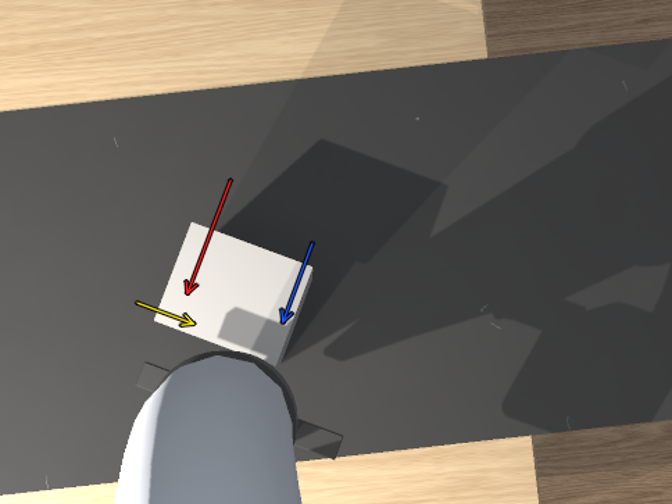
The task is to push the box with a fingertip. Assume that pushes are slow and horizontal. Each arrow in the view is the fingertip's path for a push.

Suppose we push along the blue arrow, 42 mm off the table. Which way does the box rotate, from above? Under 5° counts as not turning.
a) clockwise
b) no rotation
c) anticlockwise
a
